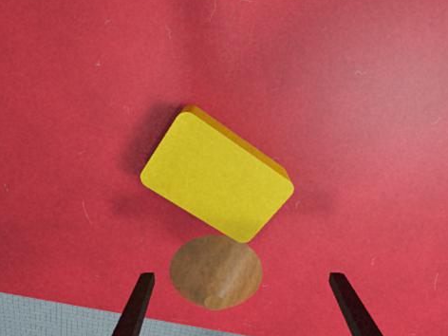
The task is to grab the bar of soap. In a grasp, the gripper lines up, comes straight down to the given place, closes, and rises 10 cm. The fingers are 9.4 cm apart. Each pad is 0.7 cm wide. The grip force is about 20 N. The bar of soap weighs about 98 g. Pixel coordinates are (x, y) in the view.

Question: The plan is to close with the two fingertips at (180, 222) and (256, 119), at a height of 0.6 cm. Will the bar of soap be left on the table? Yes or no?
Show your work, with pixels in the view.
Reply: Way in: clear.
The fingers overlap it by 1.9 cm from their tips.
Width at the pads: 5.5 cm
Once gripped, the pads press on it head-on.
Weight: about 98 g
Center of mass: (217, 176), 0.1 cm horizontally from the middle of where it's gripped
The pads can hold that.
Answer: No
